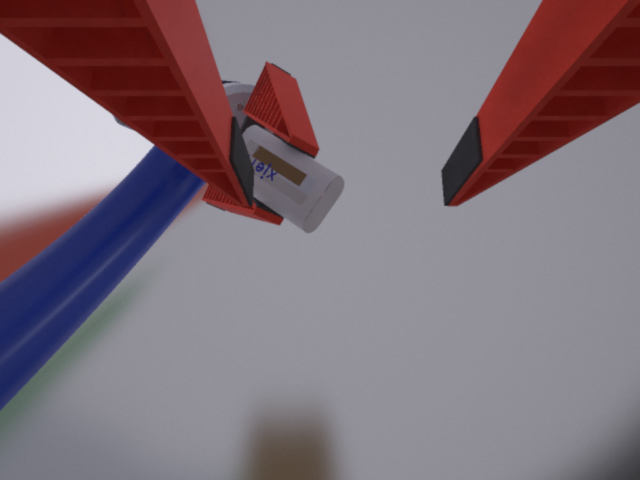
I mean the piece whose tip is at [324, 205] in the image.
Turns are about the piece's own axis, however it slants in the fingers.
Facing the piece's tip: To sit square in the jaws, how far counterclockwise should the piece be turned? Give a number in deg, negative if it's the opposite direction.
13
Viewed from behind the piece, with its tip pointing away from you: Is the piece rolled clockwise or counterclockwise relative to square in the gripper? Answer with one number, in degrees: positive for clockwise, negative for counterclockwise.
-13
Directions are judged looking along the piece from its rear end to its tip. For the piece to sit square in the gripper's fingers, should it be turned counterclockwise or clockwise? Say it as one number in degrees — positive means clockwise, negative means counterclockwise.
13
